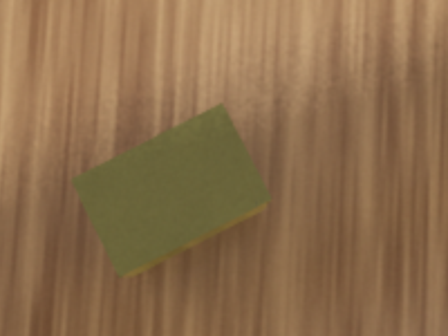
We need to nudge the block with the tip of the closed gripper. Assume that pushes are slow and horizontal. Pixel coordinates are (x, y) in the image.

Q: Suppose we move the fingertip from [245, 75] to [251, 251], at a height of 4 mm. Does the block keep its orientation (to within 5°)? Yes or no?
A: No

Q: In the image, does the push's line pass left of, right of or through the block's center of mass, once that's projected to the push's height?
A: Right of it

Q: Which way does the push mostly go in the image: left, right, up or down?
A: down
